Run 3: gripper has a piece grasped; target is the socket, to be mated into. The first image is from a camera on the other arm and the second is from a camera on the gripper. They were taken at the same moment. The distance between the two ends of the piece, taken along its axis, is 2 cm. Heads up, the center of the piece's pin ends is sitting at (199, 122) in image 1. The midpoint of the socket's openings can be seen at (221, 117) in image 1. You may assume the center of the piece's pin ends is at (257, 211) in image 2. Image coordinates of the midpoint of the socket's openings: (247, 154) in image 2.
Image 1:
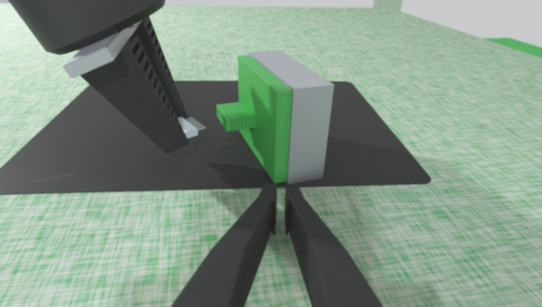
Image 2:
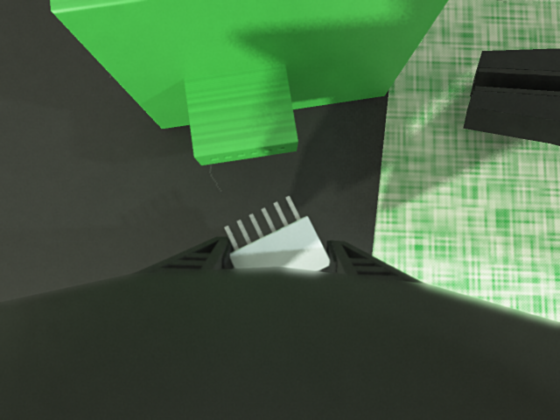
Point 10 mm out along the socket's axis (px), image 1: (206, 119)
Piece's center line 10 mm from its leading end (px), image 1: (185, 126)
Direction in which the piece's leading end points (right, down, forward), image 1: [0.78, -0.31, 0.54]
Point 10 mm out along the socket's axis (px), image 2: (253, 191)
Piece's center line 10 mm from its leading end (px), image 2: (273, 246)
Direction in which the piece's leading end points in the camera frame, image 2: [-0.44, -0.90, 0.08]
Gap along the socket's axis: 15.0 mm
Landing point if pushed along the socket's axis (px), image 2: (248, 155)
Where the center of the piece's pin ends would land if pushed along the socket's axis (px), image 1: (221, 120)

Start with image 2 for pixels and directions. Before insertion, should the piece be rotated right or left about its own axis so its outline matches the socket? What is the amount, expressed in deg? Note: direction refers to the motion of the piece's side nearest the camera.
0°

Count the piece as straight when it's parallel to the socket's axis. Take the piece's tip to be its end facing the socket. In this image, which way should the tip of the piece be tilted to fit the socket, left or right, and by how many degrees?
Right, 17 degrees

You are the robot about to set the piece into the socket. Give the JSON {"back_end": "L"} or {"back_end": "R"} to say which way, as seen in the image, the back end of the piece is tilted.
{"back_end": "R"}

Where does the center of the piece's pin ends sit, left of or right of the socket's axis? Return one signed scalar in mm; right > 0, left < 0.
+0.2

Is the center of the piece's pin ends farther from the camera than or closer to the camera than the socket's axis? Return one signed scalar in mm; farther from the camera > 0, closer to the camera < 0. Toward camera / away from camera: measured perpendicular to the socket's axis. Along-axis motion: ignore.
+1.7

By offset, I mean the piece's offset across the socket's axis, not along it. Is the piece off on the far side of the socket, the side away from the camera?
Yes

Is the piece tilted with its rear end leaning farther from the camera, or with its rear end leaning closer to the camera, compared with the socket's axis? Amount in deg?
1° farther

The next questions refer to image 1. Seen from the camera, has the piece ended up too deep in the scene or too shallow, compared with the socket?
Too deep

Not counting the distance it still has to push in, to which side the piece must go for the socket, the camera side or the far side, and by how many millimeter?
To the camera side, 0.6 mm.
